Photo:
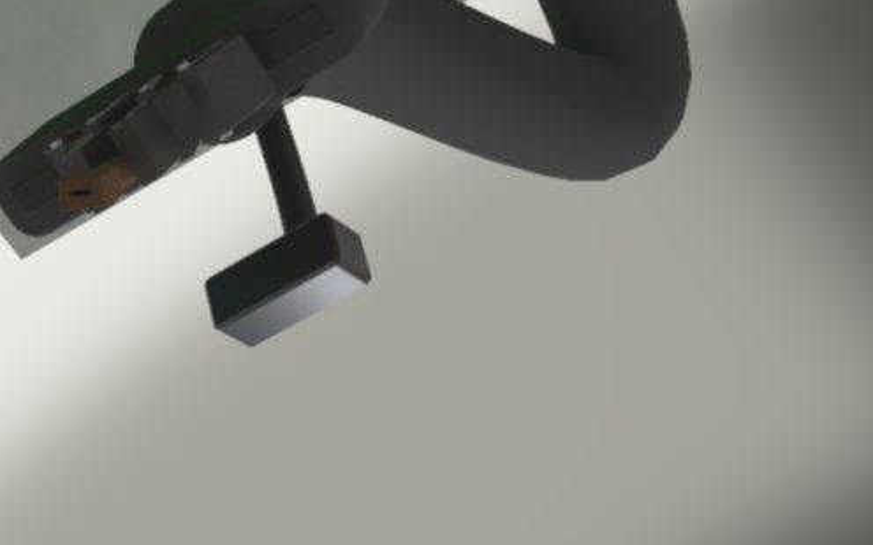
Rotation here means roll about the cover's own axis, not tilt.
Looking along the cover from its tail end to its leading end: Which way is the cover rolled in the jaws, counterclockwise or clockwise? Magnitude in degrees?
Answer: Counterclockwise, 23.0°
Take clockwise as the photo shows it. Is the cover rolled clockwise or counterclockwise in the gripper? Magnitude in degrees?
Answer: Clockwise, 23.0°
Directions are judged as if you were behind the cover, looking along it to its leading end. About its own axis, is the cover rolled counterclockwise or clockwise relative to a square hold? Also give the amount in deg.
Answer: Counterclockwise, 23.0°
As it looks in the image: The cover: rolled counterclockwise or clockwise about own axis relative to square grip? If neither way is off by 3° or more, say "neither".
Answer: Clockwise
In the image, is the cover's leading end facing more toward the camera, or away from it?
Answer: Toward
